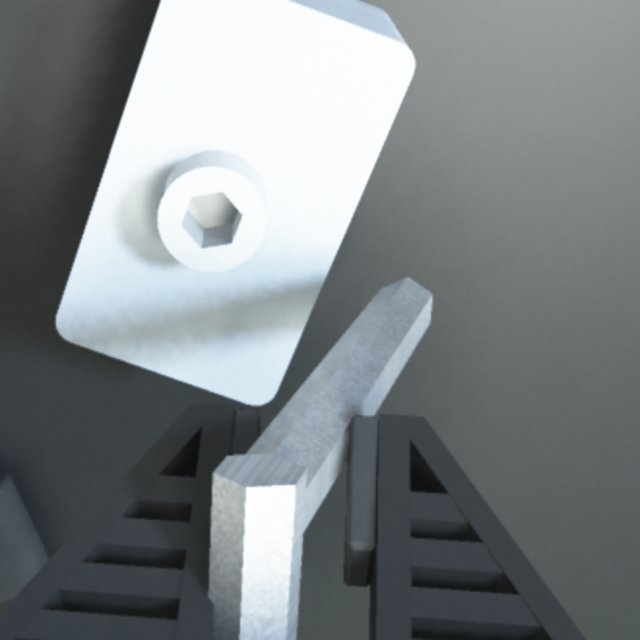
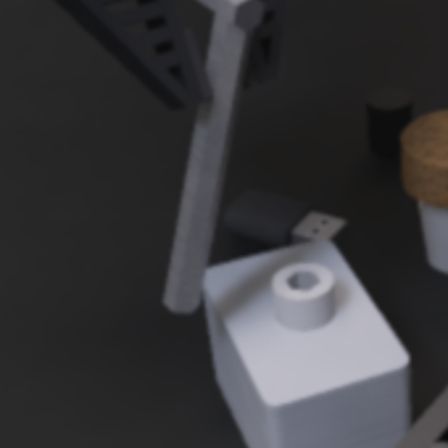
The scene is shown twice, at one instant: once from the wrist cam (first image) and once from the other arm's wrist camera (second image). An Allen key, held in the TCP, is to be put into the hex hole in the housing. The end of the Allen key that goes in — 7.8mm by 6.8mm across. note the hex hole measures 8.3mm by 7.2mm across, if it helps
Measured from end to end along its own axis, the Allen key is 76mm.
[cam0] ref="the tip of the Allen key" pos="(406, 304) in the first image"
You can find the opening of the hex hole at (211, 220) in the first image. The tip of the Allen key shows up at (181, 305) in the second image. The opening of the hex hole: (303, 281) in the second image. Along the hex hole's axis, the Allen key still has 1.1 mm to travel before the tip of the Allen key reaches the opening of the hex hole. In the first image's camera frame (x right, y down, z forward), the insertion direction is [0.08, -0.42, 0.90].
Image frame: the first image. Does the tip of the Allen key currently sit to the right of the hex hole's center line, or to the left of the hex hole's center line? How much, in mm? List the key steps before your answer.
Tip at (406, 304), hex hole at (211, 220)
Gap along the axis ≈ 1.1 mm
Pushed straight in, it lands at (405, 302)
Its miss has a component of 184.4 px to the right
Scale that way ≈ 7.63 px/mm
Offset = 184.4 / 7.63 = 24.2 mm
=> right, 24.2 mm
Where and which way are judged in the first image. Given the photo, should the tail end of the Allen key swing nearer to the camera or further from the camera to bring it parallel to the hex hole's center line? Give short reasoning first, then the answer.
Tip at (406, 304)
50 mm back along its center line: (319, 427)
If it were straight, that would be at (458, 484)
The difference has a component of 59.2 px nearer to the camera
At about 9.17 px/mm, that's 59.2 / 9.17 = 6.5 mm
Its tail end leans asin(6.5 / 50) = 7° that way, so its tip points further from the camera
=> further
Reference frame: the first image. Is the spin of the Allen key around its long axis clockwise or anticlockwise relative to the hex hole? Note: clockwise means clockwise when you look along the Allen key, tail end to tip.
anticlockwise
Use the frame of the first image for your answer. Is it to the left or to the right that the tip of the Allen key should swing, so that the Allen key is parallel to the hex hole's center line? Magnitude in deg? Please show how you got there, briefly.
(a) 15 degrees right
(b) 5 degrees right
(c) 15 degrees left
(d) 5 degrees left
Tip at (406, 304)
50 mm back along its center line: (319, 427)
If it were straight, that would be at (458, 484)
The difference has a component of 132.9 px to the left
At about 10.46 px/mm, that's 132.9 / 10.46 = 12.7 mm
Its tail end leans asin(12.7 / 50) = 15° that way, so its tip points to the right
=> c
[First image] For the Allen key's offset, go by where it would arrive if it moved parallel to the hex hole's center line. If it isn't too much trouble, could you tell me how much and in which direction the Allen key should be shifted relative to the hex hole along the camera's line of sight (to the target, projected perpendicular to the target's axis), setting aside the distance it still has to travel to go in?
14.2 mm toward the camera
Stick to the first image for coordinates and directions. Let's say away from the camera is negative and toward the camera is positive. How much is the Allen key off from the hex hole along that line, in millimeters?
-14.2 mm
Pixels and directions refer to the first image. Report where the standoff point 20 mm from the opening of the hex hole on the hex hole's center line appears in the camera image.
(205, 269)
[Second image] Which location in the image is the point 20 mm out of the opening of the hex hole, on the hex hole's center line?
(296, 209)
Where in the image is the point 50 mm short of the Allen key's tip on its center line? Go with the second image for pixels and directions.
(218, 105)
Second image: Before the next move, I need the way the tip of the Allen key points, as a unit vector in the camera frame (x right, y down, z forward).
[-0.28, 0.85, 0.44]
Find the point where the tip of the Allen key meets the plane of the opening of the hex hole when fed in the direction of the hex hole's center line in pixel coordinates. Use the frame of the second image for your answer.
(181, 309)
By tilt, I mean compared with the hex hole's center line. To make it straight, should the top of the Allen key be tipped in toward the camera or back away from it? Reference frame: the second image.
It should be tipped 4 degrees in toward the camera.
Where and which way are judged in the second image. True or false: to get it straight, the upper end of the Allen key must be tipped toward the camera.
True
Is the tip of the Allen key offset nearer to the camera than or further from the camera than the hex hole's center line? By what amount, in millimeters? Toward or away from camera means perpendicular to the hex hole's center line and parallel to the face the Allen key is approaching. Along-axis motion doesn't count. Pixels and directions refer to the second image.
nearer, 4.6 mm
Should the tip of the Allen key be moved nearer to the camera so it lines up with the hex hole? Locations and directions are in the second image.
no
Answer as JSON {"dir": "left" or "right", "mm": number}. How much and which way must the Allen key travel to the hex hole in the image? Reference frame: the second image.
{"dir": "right", "mm": 27.7}
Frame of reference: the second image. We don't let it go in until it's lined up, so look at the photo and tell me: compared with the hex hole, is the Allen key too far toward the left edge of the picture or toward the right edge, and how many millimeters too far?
Toward the left edge, 27.7 mm
